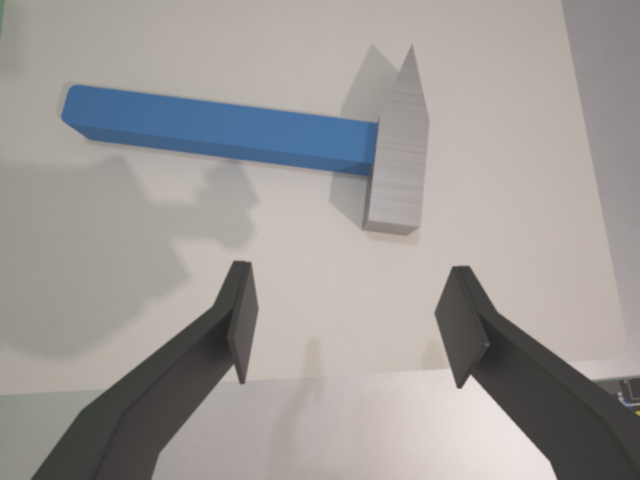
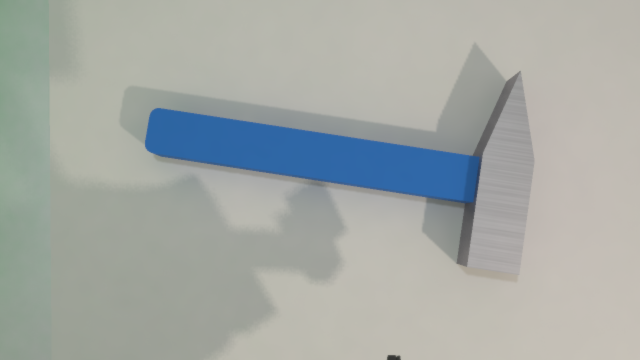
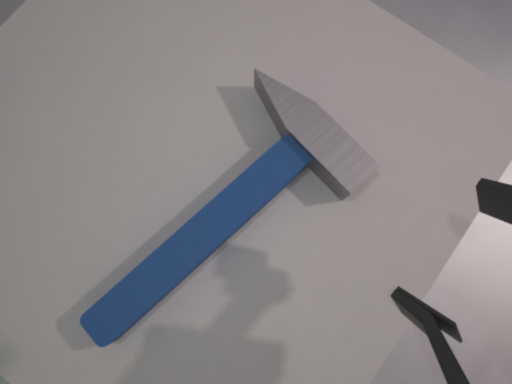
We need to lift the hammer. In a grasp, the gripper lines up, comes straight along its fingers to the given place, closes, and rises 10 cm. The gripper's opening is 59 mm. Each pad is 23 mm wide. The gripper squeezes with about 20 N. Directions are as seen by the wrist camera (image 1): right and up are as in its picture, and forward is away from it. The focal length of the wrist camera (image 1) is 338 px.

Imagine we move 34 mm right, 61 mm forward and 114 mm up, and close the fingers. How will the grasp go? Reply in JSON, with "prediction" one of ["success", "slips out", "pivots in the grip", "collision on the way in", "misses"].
{"prediction": "misses"}

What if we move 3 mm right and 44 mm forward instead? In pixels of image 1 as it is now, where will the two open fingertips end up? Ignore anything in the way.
(282, 272) and (413, 275)

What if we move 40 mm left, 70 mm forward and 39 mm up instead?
(204, 193) and (317, 196)

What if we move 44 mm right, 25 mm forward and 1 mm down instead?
(380, 279) and (531, 283)

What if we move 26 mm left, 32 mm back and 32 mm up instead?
(109, 160) and (375, 167)
